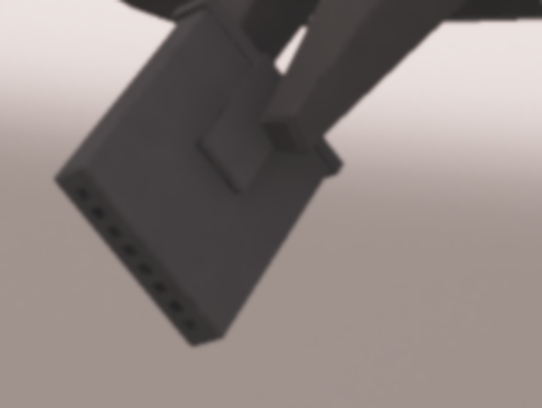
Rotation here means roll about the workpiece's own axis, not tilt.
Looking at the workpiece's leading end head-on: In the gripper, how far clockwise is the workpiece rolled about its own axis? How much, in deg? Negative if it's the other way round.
-21

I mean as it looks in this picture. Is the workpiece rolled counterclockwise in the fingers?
yes
